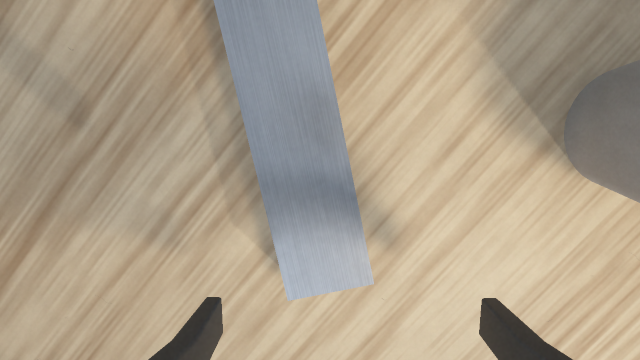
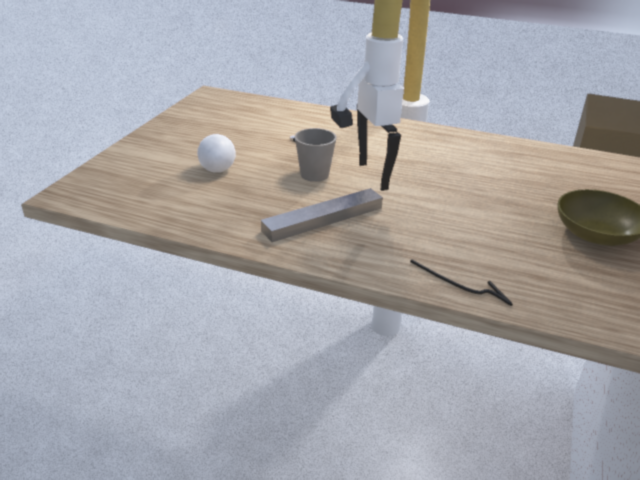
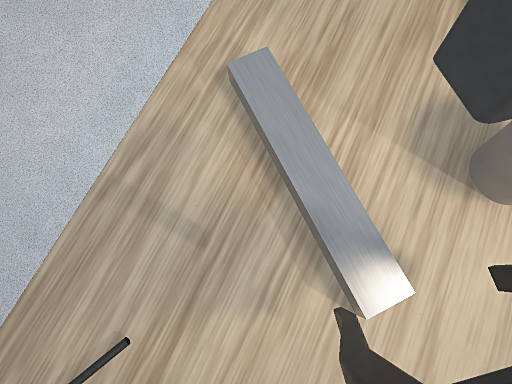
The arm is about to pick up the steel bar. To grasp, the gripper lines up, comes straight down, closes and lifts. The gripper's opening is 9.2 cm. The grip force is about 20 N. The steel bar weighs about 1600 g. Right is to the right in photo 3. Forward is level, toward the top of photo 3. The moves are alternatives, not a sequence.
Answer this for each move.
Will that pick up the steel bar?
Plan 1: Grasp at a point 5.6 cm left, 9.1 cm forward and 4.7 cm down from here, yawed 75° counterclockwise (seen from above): No
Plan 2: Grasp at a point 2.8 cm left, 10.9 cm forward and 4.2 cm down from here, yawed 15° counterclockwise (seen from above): No
